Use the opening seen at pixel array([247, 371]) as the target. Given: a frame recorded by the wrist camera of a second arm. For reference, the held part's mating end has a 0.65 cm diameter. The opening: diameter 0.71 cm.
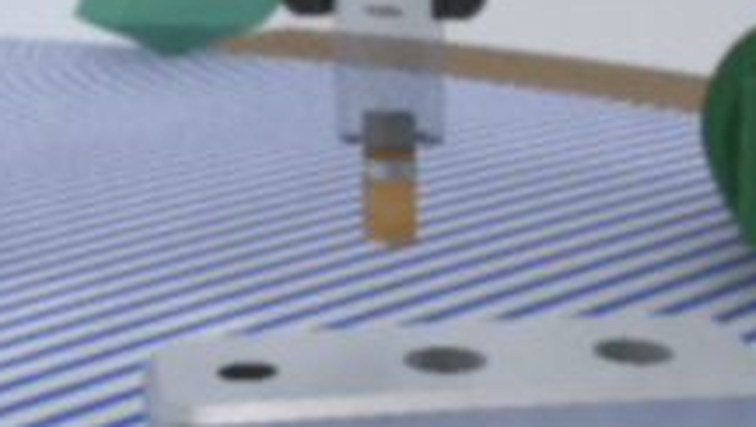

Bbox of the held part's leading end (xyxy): [362, 233, 416, 244]
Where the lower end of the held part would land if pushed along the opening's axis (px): [390, 324]

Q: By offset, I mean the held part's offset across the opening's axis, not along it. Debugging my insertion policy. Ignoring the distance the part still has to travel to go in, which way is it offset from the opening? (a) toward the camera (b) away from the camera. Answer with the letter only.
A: b

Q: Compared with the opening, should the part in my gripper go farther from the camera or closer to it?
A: It should go closer to the camera.
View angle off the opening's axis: 71°
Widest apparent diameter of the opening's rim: 63 px
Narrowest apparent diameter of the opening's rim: 20 px
